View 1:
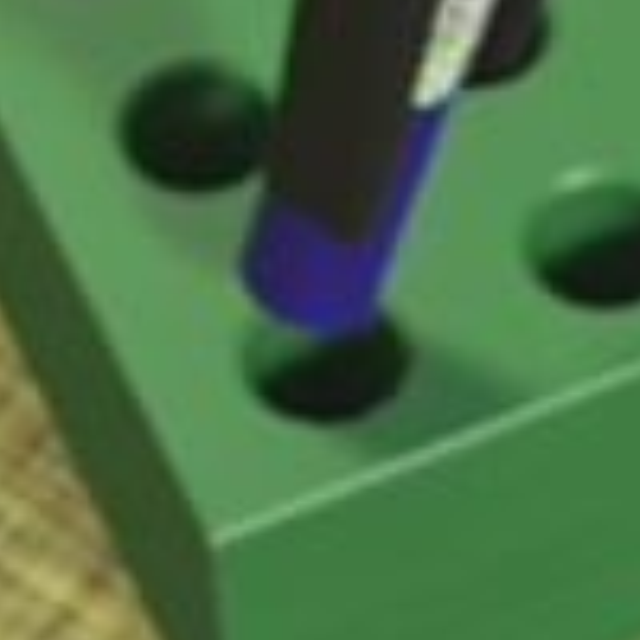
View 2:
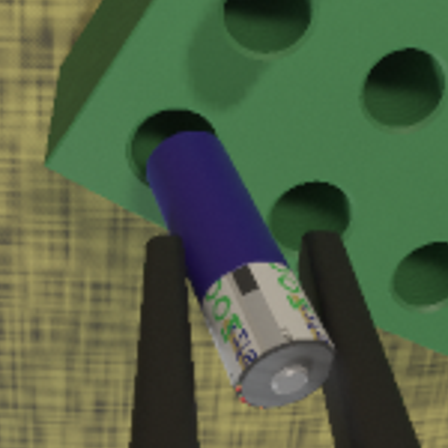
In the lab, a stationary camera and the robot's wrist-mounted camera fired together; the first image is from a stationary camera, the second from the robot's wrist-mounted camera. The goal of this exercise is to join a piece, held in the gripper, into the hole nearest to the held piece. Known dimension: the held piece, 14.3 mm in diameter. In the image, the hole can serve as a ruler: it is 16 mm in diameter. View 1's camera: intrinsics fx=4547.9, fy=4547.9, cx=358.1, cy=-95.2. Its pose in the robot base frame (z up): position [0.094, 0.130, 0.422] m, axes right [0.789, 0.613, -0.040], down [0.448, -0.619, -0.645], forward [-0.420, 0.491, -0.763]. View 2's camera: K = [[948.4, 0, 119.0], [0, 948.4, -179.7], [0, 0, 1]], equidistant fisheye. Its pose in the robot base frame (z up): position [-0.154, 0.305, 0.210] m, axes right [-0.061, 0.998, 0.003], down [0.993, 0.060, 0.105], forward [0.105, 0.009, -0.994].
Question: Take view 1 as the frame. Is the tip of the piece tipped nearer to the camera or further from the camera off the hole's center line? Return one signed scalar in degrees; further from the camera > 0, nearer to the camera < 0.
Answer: -3.0
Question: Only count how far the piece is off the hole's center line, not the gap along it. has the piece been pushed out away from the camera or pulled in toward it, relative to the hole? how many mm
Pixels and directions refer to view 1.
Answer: pushed out away from the camera, 2 mm
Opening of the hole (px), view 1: (323,350)
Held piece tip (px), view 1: (307,276)
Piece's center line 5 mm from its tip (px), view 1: (319,243)
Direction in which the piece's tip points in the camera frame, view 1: [-0.23, 0.68, 0.70]
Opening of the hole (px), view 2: (175,150)
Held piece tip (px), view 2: (185,163)
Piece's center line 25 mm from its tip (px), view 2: (230,258)
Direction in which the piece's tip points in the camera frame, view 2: [-0.21, -0.28, 0.93]
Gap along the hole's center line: 10 mm
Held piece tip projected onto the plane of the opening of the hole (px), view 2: (182,139)
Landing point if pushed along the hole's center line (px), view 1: (312,332)
